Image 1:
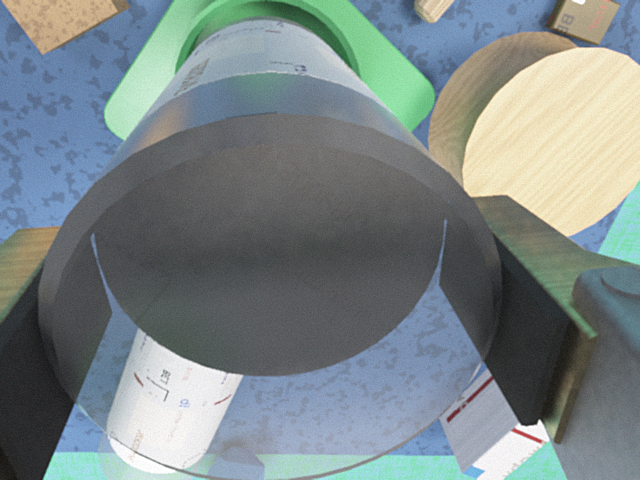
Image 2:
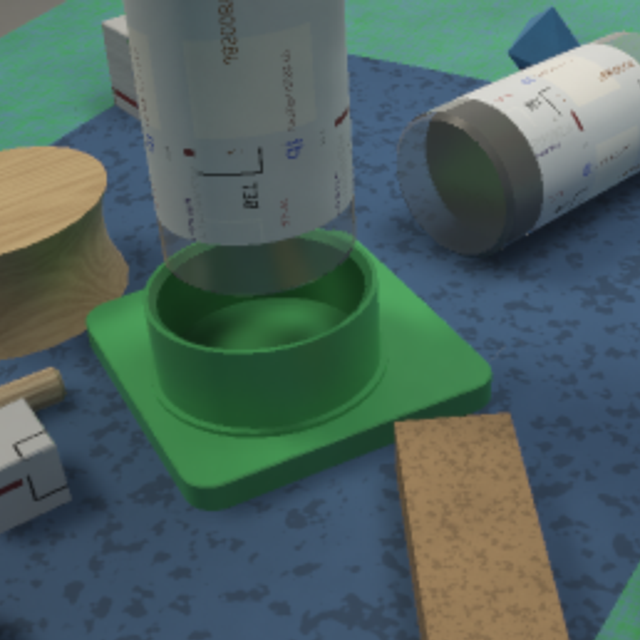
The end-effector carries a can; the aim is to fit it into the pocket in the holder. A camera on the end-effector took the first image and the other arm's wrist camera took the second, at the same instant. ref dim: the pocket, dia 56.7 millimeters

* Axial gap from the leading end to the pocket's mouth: 12 mm
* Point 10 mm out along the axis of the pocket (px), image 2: [255, 252]
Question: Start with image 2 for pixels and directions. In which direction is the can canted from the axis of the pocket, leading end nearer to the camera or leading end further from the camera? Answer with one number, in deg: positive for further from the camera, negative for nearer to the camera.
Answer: 0
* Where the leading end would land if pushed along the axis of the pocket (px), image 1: [265, 98]
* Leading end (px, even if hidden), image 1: [266, 107]
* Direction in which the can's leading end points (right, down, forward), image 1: [-0.12, -0.49, 0.86]
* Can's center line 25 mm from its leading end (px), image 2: [250, 163]
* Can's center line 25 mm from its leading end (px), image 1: [268, 131]
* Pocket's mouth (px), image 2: [259, 283]
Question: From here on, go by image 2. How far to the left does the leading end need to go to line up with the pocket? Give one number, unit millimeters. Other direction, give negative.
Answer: 1
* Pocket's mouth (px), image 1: [270, 98]
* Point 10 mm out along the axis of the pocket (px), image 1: [270, 105]
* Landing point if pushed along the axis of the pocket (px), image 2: [264, 284]
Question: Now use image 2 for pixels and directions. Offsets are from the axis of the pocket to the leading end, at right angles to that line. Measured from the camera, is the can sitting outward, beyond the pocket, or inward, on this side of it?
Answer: Inward
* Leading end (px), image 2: [260, 247]
